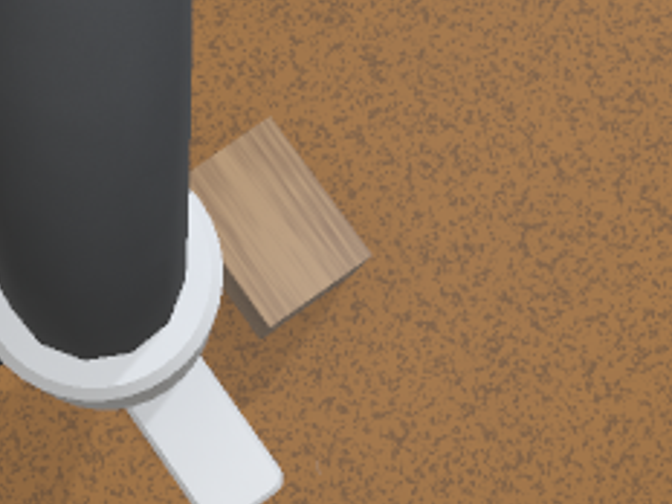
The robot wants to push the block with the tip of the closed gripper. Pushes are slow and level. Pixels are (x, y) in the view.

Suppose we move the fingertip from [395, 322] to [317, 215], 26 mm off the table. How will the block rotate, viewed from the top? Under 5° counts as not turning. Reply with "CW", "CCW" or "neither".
CCW
